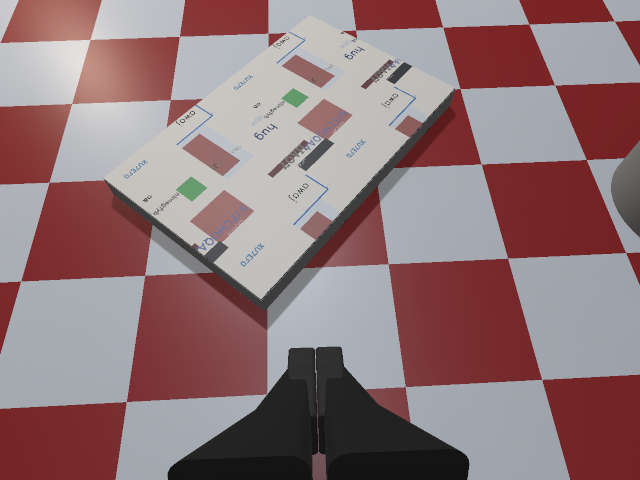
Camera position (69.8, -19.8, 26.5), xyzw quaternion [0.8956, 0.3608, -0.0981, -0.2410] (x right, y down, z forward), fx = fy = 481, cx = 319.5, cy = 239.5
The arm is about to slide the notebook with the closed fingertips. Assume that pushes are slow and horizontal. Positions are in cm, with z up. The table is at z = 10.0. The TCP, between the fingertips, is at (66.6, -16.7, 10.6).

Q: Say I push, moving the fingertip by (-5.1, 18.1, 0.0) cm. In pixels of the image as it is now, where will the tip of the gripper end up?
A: (492, 37)

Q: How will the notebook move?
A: It slides along with almost no turn.
